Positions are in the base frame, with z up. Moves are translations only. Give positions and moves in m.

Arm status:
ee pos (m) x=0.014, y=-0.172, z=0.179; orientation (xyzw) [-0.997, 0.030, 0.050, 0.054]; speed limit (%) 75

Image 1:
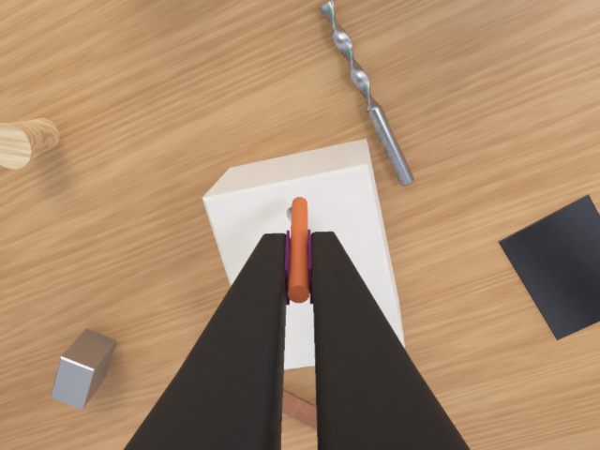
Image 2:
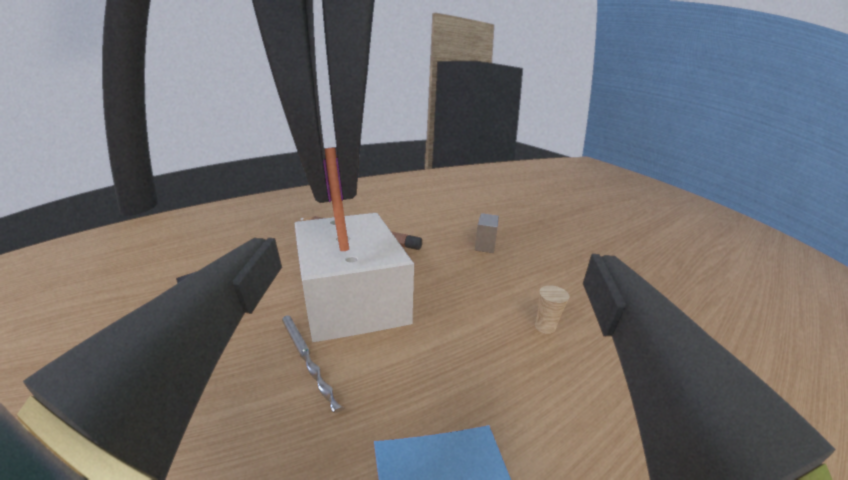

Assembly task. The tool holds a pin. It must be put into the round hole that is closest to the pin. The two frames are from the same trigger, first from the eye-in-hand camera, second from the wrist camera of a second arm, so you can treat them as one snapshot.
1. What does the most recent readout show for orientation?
[-0.997, 0.030, 0.050, 0.054]
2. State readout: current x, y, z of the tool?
x=0.014, y=-0.172, z=0.179
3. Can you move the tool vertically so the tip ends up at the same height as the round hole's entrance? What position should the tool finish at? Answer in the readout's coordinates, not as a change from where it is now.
x=0.014, y=-0.172, z=0.170
